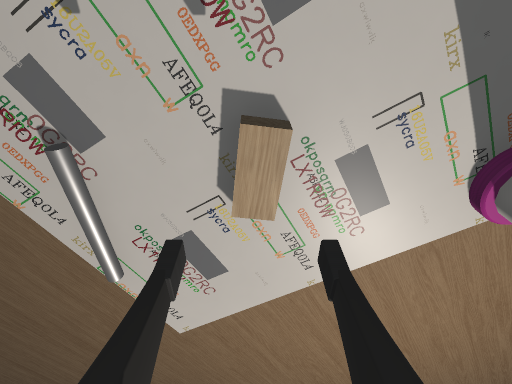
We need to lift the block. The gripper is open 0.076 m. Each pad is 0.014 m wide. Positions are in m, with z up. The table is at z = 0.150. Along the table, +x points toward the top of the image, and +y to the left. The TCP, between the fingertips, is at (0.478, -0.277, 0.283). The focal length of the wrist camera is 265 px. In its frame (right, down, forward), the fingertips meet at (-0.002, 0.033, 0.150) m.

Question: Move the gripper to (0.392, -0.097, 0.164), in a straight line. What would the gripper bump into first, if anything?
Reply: Nothing

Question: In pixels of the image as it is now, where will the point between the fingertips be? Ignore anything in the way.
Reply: (90, 231)

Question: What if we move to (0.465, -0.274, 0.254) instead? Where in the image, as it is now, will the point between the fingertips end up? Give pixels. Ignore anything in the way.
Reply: (248, 234)

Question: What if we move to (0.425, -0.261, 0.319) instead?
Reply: (224, 367)

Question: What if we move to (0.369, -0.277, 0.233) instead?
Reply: (253, 296)

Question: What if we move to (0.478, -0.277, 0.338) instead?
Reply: (251, 352)
